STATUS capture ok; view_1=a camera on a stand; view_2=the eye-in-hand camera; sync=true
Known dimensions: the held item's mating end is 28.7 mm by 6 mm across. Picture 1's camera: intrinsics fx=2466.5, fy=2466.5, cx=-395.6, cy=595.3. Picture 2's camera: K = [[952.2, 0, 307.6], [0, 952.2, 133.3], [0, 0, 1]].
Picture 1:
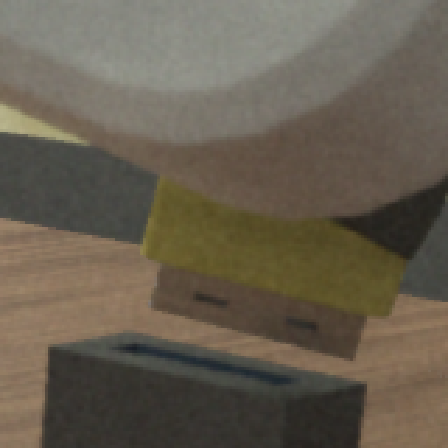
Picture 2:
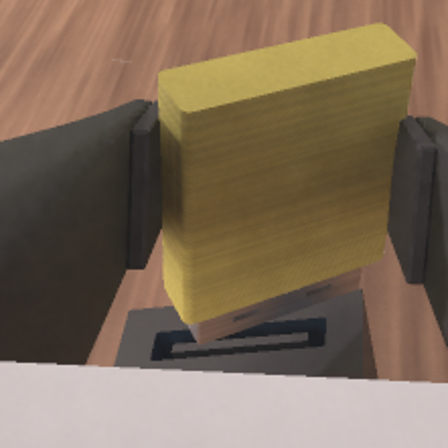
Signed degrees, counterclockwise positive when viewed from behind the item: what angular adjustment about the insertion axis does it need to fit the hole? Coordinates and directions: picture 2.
-30

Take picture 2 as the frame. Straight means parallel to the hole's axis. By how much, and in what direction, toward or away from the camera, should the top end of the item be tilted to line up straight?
7° away from the camera

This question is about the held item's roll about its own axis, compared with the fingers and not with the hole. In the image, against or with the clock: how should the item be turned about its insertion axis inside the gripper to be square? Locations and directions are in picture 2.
with the clock

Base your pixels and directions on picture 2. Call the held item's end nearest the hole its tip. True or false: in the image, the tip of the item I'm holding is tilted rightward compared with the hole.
False

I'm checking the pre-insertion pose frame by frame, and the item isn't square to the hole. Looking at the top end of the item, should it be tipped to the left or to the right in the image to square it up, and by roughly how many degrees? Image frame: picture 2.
To the left, about 12°

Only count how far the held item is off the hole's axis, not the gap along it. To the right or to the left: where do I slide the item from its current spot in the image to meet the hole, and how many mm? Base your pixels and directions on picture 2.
To the left, 7.0 mm

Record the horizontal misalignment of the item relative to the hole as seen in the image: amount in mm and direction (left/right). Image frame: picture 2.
7.0 mm right

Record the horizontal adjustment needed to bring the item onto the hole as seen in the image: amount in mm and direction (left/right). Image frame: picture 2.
7.0 mm left
